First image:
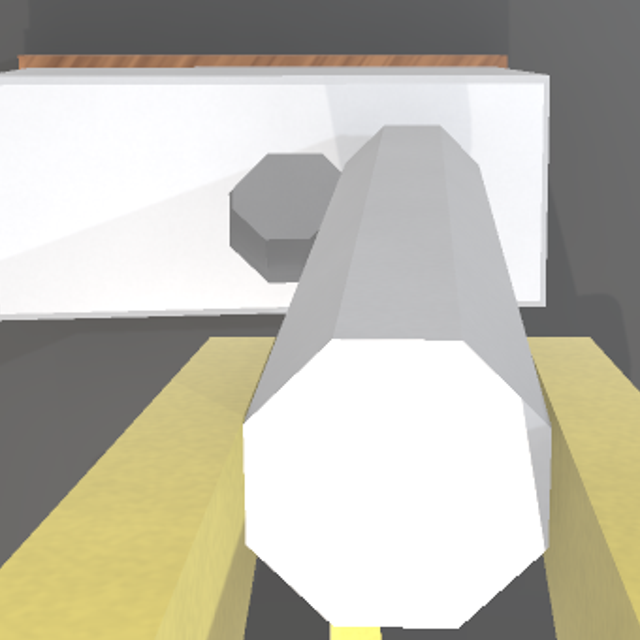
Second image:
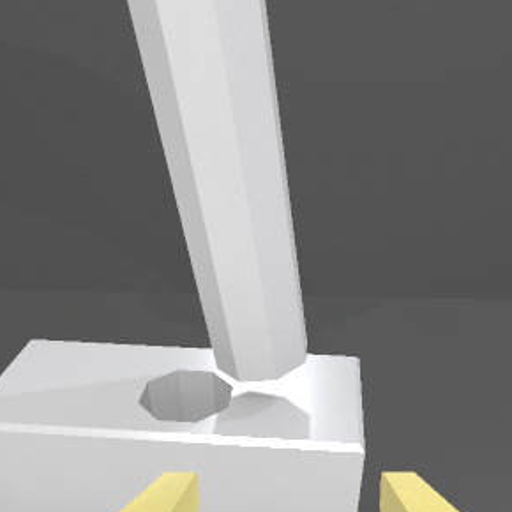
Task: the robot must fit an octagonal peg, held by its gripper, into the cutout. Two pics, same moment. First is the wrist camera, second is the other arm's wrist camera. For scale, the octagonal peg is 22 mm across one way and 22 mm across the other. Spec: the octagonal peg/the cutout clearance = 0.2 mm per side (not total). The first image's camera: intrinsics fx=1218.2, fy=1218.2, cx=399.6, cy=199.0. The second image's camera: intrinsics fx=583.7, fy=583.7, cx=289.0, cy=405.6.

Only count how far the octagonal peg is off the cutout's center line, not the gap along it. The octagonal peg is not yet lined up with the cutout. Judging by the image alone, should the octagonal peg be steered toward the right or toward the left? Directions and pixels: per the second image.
Toward the left

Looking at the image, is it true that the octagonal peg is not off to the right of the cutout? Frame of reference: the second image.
No

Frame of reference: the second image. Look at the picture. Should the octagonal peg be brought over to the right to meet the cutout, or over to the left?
left

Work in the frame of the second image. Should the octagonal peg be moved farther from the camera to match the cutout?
No

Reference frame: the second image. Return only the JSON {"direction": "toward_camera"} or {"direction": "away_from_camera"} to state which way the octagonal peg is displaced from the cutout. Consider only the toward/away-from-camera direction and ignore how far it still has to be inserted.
{"direction": "away_from_camera"}

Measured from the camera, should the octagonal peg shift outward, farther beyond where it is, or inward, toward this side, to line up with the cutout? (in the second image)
Inward

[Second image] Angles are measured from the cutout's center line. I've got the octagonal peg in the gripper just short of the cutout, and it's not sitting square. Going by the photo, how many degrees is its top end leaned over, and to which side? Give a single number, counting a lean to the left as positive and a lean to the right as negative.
9°
